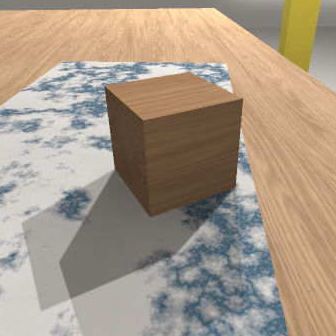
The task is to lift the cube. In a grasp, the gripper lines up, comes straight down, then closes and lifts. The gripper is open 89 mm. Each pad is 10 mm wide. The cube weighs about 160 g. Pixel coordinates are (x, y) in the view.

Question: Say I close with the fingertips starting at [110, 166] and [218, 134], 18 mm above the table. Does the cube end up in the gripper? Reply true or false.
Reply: true
